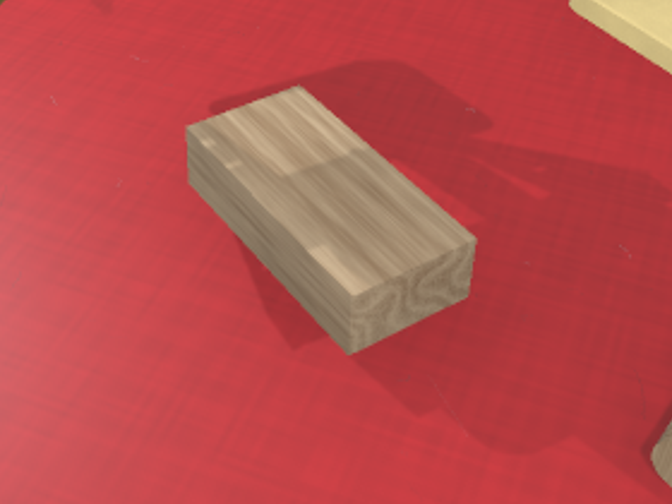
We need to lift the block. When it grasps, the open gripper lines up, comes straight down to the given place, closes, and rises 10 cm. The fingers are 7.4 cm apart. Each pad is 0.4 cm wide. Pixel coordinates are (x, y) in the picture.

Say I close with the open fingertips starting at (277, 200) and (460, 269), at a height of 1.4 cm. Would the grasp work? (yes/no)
no
